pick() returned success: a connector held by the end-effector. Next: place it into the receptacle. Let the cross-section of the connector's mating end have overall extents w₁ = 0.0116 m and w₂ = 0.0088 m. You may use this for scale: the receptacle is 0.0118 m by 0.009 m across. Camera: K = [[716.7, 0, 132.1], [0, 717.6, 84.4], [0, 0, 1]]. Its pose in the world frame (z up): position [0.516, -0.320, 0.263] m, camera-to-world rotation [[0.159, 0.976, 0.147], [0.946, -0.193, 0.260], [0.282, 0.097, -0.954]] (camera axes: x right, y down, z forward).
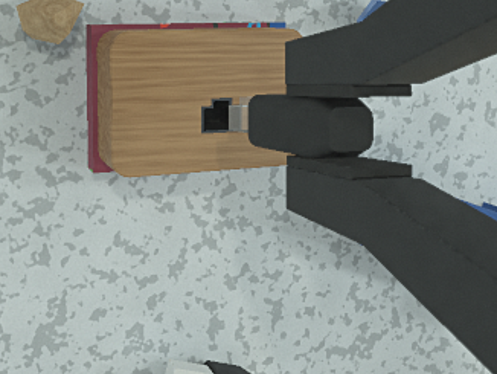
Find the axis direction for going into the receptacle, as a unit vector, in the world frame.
[0.00, 0.00, -1.00]
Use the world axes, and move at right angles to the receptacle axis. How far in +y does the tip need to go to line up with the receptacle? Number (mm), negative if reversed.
3
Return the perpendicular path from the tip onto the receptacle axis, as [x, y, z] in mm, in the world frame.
[5.0, 3.1, 0.0]
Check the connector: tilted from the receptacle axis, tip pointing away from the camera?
yes
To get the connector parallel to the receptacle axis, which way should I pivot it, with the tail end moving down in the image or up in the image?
down
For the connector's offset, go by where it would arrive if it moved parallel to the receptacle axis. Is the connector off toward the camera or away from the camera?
toward the camera
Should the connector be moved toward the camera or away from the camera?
away from the camera
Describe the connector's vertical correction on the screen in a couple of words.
Move it down
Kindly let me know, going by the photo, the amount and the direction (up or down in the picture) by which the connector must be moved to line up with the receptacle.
Down, 3 mm
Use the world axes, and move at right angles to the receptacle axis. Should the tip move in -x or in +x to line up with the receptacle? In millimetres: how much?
+x, 5 mm
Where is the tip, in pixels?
(247, 117)
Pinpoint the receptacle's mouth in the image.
(221, 118)
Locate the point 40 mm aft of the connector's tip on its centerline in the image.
(328, 126)
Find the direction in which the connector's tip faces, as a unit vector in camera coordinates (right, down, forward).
[-0.28, -0.01, 0.96]
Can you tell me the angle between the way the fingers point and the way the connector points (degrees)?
0.7 degrees
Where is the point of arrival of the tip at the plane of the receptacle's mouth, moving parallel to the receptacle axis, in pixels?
(210, 105)
